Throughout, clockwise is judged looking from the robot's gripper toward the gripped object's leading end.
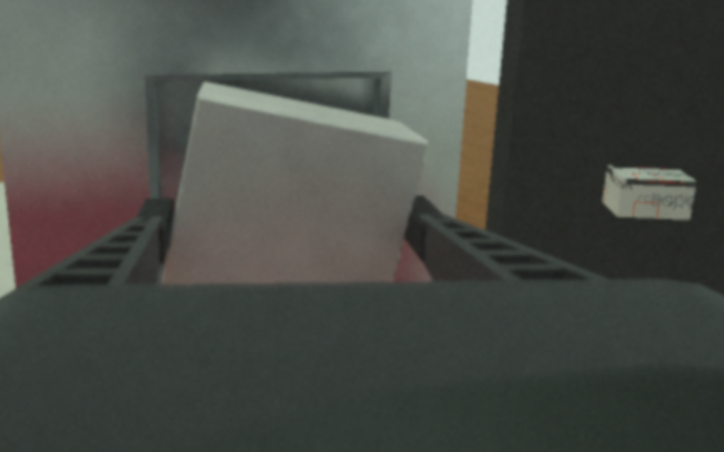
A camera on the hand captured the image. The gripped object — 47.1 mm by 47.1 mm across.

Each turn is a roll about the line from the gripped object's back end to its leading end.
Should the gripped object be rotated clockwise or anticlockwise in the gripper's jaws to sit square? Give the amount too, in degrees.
Anticlockwise, 12 deg

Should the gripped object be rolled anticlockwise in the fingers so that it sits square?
Yes
